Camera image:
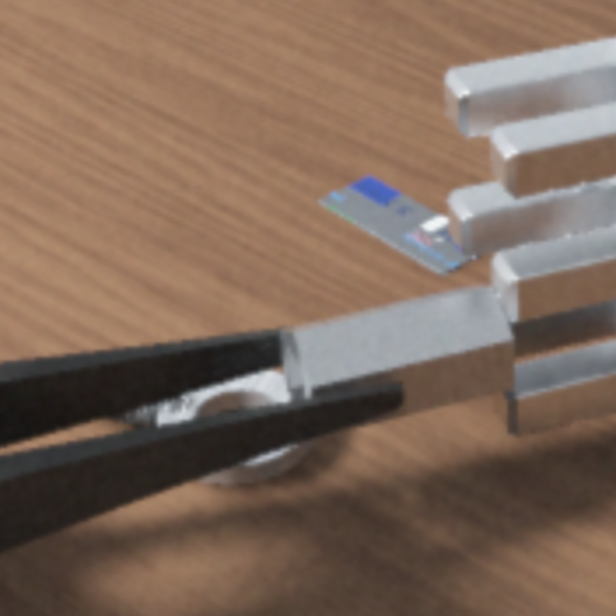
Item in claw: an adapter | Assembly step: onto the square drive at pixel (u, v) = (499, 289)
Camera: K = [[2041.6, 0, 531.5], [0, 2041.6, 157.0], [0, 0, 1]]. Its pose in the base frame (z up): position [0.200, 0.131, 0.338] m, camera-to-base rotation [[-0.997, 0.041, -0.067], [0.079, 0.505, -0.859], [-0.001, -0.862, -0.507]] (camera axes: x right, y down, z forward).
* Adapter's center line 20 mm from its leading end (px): (415, 355)
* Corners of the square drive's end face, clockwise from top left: (490, 258), (507, 282), (507, 319), (491, 296)
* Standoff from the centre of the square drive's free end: 0.02 cm
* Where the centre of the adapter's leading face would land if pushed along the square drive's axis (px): (496, 336)
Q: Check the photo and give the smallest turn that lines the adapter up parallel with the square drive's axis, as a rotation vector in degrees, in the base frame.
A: [0, 0, 0]
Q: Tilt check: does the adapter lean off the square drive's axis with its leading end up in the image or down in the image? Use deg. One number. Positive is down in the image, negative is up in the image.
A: 0
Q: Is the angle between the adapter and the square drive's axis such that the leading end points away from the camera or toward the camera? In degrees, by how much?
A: 0°
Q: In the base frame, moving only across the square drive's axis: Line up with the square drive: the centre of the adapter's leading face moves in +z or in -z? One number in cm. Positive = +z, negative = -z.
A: 1.47
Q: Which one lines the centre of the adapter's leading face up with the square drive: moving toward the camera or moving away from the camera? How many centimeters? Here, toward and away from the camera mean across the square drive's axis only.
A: Hard to tell from this view: somewhere between 1.50 cm toward and 0.40 cm toward. I'd look again from closer, or from another side.
